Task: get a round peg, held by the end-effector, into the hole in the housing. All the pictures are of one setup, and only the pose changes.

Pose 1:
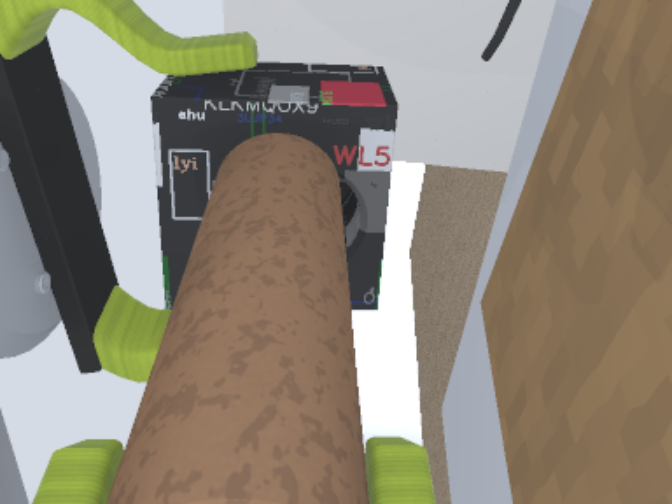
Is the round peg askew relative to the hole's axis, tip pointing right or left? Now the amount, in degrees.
0°

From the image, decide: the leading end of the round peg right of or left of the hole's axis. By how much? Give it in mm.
left, 6 mm

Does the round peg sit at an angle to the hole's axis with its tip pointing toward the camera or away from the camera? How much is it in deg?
0°

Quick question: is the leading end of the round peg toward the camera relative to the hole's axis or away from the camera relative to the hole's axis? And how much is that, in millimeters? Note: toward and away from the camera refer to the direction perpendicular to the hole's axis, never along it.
toward, 10 mm
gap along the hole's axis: 0 mm

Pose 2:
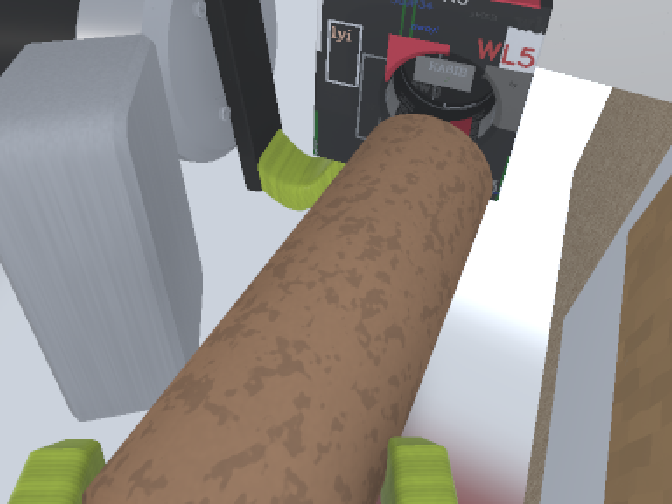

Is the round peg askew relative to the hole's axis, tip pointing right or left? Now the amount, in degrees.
right, 9°

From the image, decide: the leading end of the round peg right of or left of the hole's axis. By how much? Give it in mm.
right, 2 mm

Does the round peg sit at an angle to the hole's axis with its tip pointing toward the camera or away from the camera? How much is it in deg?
away, 2°

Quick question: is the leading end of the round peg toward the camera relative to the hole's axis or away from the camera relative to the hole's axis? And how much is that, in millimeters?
toward, 2 mm
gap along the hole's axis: 25 mm

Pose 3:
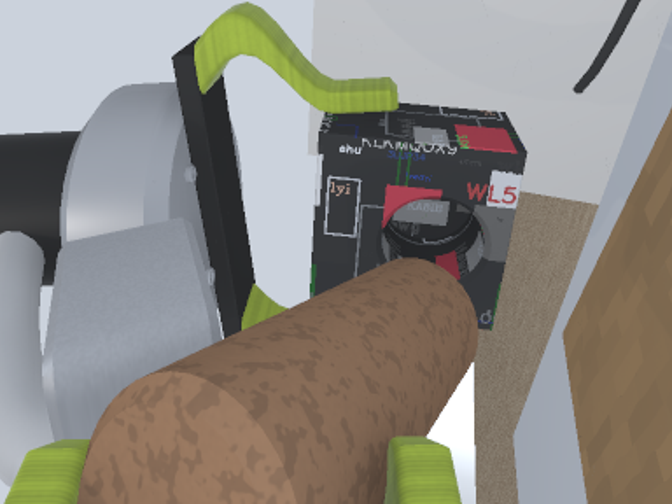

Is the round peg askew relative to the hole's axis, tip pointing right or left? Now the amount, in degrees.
right, 18°

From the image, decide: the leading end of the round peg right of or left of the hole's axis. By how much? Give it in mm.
left, 5 mm

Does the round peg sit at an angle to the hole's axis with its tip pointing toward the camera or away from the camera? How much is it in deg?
away, 29°

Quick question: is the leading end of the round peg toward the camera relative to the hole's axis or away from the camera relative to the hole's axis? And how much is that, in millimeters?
toward, 1 mm
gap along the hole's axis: 28 mm

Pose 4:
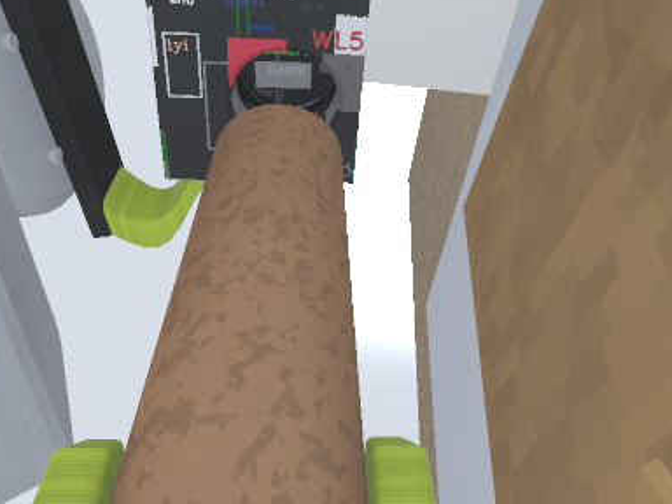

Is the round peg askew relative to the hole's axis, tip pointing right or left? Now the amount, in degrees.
0°

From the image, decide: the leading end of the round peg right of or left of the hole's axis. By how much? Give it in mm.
0 mm

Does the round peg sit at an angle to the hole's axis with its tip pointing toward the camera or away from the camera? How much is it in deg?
0°

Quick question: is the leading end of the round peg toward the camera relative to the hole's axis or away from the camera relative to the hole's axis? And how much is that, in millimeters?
0 mm
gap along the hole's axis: 23 mm

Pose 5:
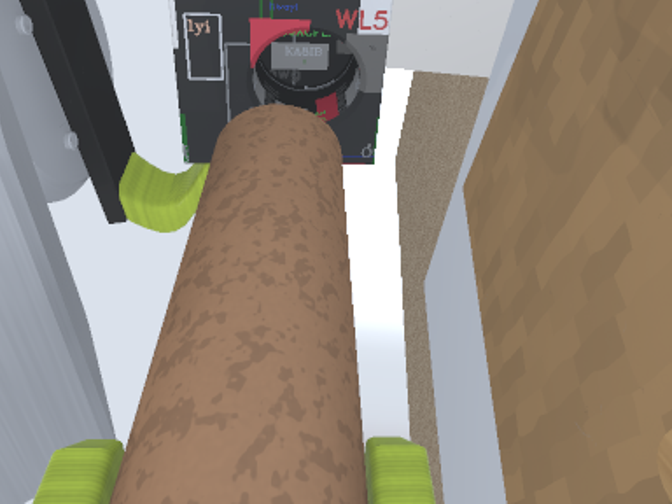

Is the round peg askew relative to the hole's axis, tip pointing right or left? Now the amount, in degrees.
right, 2°

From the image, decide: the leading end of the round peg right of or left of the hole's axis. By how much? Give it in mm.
left, 6 mm

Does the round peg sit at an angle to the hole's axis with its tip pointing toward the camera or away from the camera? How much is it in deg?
away, 2°

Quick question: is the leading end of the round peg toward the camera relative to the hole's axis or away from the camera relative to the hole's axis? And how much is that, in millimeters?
away, 5 mm
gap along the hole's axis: 24 mm

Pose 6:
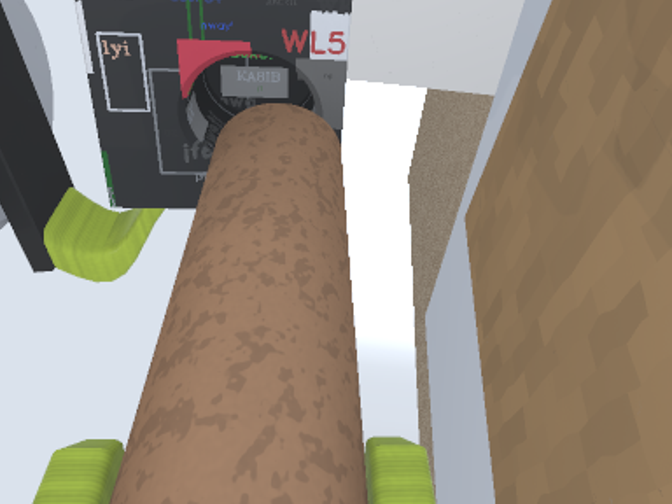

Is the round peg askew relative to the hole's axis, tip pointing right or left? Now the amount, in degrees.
0°

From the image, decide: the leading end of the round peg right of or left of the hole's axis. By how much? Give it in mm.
right, 7 mm

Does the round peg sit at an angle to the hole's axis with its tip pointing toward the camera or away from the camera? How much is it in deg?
0°

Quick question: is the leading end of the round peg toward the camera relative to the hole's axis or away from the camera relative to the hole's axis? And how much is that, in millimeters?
away, 7 mm
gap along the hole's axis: 1 mm

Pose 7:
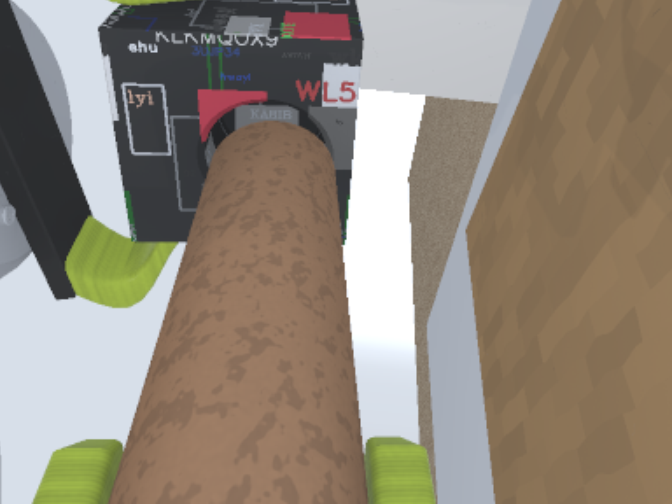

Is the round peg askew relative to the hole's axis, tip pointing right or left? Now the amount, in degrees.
left, 1°

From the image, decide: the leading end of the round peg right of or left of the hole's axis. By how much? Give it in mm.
right, 2 mm

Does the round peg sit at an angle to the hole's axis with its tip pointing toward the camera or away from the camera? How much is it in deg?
away, 5°

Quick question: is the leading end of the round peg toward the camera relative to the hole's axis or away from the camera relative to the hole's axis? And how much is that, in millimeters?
away, 1 mm
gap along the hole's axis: 3 mm

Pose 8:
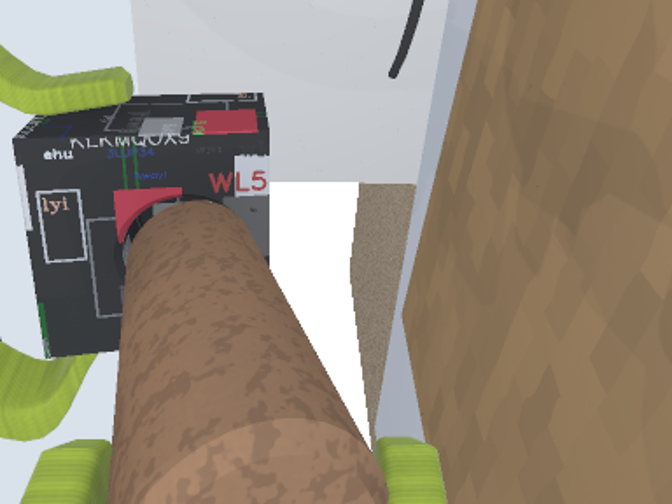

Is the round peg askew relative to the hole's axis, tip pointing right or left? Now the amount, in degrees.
left, 7°

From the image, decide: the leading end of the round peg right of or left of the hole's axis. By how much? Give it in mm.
right, 2 mm

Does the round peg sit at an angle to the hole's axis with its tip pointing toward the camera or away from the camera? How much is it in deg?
away, 14°

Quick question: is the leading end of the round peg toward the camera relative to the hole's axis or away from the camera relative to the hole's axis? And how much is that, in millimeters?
toward, 2 mm
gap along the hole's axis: 5 mm
